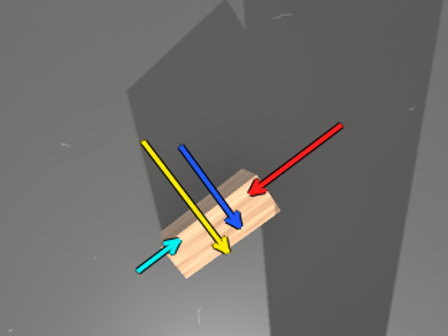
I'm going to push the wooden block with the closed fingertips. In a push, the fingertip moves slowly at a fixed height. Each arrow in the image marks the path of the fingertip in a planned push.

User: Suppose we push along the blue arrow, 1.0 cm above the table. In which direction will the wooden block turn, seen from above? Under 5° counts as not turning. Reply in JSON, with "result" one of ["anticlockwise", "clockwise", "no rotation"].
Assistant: {"result": "clockwise"}
